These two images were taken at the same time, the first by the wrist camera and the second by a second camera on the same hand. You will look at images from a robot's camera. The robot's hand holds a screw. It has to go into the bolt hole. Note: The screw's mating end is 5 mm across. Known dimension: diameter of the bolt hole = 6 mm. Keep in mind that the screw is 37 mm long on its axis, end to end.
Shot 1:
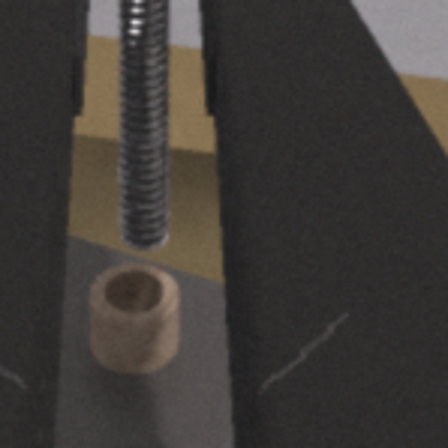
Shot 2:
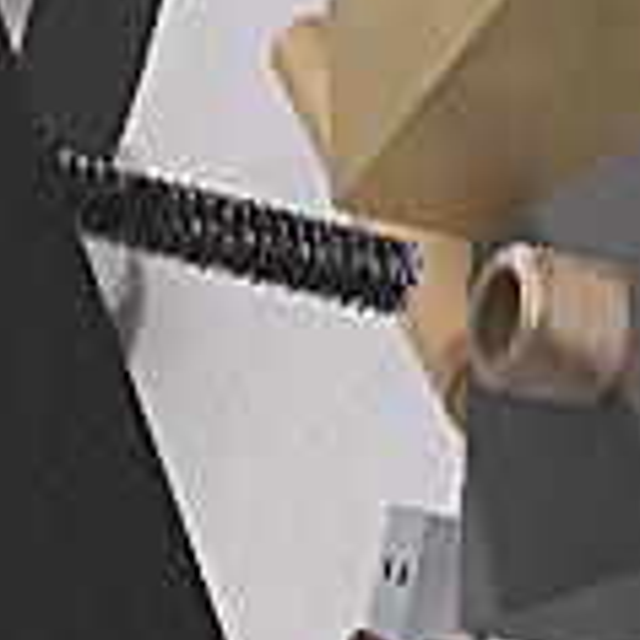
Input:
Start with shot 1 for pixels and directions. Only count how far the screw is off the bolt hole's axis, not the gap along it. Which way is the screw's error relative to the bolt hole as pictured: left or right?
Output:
Right
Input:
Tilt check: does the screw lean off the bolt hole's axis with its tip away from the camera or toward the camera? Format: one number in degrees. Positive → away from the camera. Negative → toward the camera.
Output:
-3
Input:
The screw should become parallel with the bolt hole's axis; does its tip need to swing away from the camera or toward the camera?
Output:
Away
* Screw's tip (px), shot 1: [144, 236]
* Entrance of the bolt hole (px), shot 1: [134, 291]
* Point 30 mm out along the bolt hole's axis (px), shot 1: [133, 31]
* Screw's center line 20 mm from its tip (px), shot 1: [144, 56]
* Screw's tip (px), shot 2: [403, 280]
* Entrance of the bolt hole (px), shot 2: [497, 314]
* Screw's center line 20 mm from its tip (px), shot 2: [85, 199]
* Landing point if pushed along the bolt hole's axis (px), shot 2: [504, 302]
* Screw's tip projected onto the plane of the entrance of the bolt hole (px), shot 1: [144, 290]
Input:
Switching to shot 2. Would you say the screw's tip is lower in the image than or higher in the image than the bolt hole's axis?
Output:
Higher
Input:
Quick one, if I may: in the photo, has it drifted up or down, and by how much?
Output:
Up, 0.8 mm
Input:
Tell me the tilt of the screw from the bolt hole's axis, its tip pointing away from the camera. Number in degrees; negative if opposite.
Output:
-2
